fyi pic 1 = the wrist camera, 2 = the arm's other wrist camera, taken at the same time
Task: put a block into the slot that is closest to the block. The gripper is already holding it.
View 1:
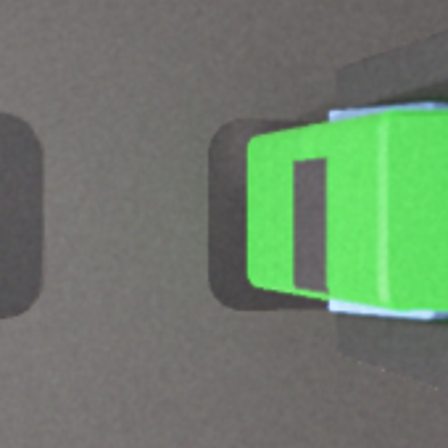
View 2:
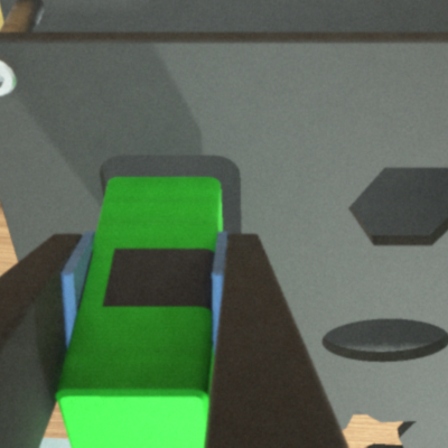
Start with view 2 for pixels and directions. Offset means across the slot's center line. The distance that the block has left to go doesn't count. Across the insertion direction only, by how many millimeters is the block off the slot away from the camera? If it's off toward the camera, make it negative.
-1.2 mm
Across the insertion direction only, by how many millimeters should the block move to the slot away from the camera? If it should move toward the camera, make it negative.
+1.2 mm
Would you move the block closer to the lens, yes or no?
No
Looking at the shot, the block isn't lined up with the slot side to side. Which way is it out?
Left
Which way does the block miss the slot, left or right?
left
